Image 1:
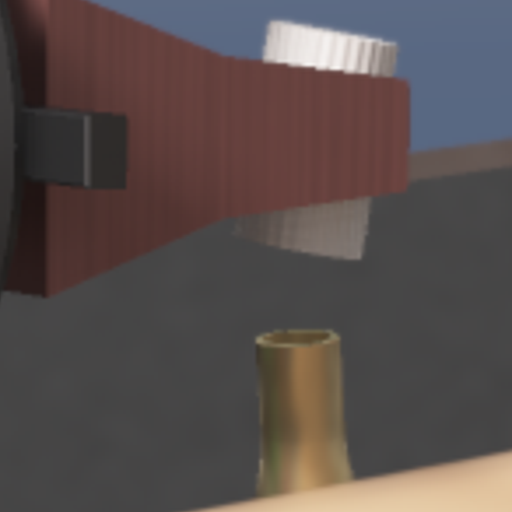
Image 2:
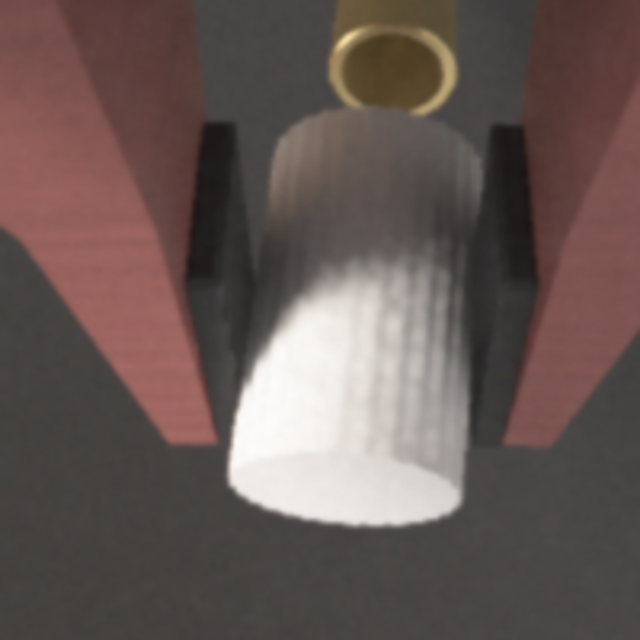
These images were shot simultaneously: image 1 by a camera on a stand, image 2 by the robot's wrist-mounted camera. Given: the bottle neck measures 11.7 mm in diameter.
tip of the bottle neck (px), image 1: (297, 337)
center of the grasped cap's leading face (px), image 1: (297, 246)
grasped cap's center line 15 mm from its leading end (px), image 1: (316, 137)
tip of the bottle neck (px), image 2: (392, 74)
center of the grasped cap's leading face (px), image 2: (378, 166)
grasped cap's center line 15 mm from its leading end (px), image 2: (362, 321)
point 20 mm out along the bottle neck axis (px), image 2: (382, 223)
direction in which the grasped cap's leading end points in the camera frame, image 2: [0.08, -0.97, 0.21]
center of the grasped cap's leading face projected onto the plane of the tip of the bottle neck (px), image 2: (385, 77)
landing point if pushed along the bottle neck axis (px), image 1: (302, 337)
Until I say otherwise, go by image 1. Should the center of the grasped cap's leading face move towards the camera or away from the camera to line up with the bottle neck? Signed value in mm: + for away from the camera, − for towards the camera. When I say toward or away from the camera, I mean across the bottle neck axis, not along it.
0.3
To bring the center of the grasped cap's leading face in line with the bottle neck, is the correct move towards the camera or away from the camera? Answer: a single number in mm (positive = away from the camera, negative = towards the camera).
0.3
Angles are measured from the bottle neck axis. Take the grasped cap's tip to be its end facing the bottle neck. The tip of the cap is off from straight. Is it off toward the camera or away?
toward
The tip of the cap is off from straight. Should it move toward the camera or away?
away
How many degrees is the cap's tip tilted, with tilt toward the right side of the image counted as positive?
-12.9°
